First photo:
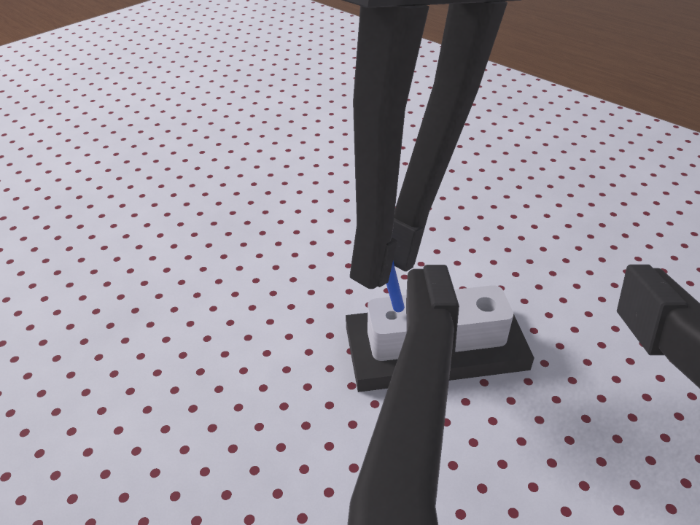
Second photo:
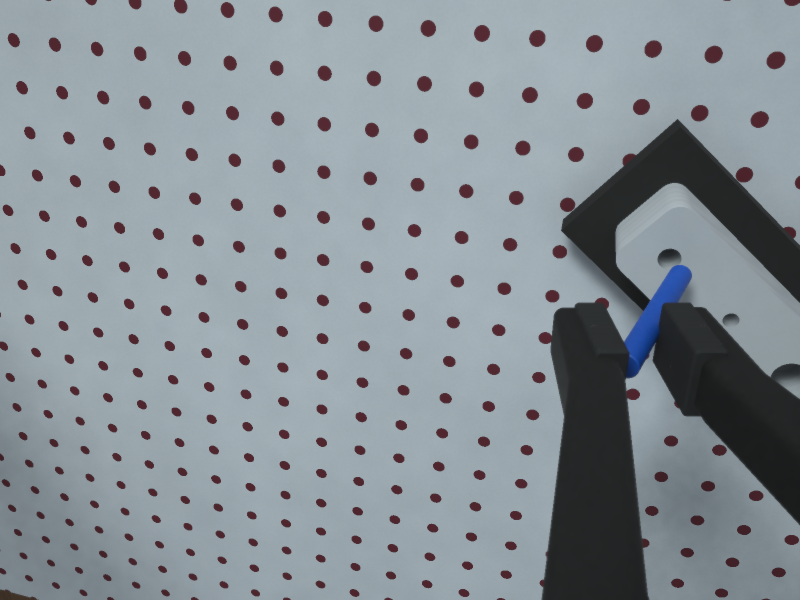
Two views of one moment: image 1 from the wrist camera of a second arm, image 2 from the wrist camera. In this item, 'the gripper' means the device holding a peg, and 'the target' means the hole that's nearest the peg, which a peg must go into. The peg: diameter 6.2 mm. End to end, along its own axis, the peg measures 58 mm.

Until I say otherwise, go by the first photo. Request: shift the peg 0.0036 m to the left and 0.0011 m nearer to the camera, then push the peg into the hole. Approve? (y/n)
No. Swing the peg's tail end 10° to the right and 13° further from the camera, pivoting on its tip. Then make that move, and push it straight in.
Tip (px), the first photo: (398,307)
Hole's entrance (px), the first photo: (391,315)
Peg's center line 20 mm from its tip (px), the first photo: (393,287)
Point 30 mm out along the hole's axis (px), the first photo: (393,274)
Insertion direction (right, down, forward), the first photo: [0.01, 0.74, 0.68]
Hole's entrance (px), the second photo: (669,259)
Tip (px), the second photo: (680,274)
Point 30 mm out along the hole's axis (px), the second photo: (677,305)
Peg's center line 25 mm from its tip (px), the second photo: (659,309)
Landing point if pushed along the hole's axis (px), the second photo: (679,267)
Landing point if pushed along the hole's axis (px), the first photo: (398,314)

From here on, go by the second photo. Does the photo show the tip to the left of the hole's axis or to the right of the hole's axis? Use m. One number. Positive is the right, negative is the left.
0.0022

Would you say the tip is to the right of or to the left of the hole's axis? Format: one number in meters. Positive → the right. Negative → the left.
0.0022
